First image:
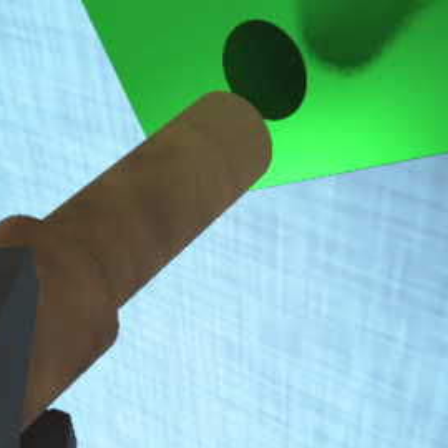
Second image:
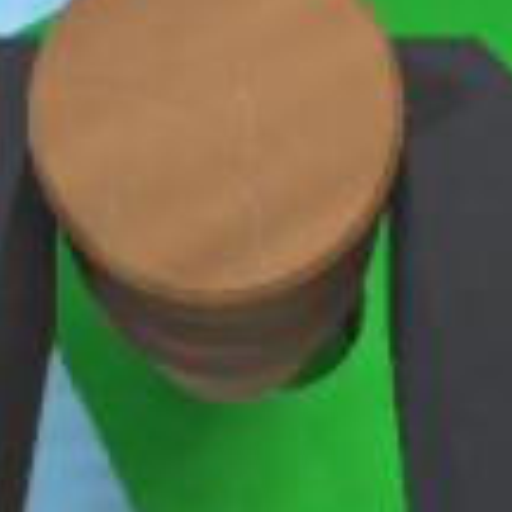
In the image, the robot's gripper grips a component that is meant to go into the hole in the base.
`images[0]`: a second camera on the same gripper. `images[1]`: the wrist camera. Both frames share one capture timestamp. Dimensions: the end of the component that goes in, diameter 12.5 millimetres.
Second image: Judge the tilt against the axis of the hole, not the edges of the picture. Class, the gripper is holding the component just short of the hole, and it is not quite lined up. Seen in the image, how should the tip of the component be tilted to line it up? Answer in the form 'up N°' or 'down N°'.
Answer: down 3°

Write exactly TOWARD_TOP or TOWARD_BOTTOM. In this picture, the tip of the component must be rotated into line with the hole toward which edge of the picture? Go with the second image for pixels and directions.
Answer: TOWARD_BOTTOM

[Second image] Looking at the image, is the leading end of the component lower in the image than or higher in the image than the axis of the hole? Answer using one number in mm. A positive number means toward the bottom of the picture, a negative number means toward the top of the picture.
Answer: 2.7
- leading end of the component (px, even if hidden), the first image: [235, 134]
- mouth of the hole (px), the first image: [263, 72]
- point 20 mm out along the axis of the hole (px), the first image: [168, 141]
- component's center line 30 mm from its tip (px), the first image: [83, 263]
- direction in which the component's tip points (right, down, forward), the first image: [0.59, -0.63, 0.50]
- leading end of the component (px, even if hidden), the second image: [231, 307]
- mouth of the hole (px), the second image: [276, 296]
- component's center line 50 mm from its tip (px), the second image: [219, 159]
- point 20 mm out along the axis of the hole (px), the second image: [278, 236]
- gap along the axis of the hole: 10.2 mm
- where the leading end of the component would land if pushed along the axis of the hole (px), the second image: [232, 334]
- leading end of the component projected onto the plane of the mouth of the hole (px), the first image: [279, 100]
